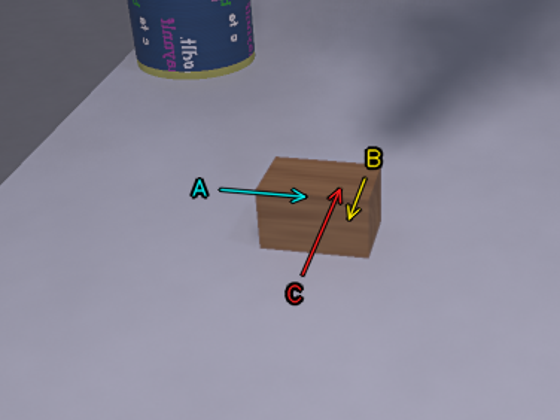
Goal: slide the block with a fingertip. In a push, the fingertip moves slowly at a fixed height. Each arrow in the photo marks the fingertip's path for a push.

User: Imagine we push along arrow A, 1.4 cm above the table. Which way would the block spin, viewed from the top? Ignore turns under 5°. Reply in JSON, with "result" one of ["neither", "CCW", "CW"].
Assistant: {"result": "CW"}
